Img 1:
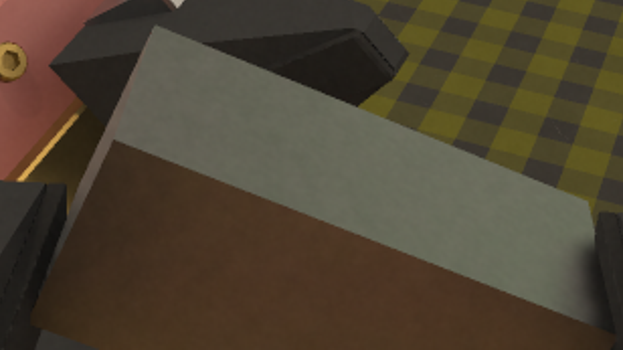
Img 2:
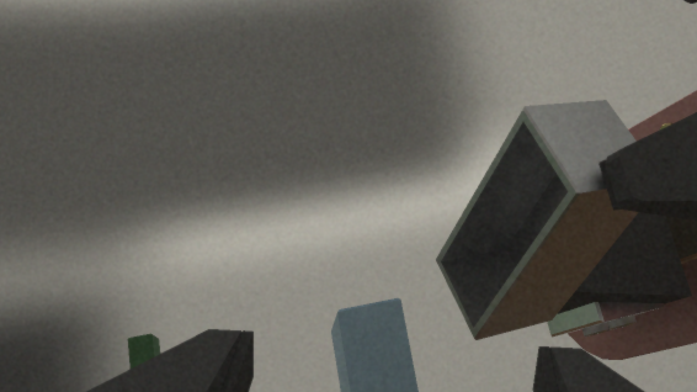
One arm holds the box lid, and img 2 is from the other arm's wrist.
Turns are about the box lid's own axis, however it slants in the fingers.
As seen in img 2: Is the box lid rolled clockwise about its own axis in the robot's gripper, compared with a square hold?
No
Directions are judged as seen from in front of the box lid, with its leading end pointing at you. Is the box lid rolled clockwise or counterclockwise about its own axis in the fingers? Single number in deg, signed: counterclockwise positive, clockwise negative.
21
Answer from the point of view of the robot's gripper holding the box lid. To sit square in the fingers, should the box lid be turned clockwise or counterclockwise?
Counterclockwise
